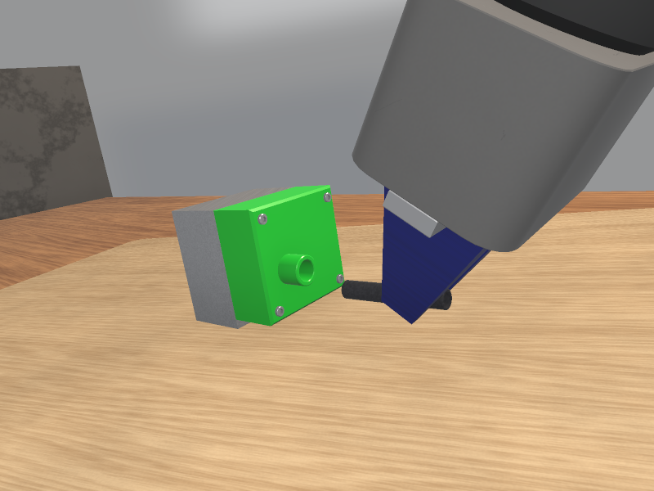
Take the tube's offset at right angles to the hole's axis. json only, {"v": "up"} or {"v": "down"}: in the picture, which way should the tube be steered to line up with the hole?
{"v": "up"}
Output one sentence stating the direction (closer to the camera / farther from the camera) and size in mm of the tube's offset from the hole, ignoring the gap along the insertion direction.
The tube is 2.5 mm farther from the camera.
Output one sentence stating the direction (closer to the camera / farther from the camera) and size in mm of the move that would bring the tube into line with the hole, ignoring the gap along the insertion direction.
Move it 2.5 mm closer to the camera.
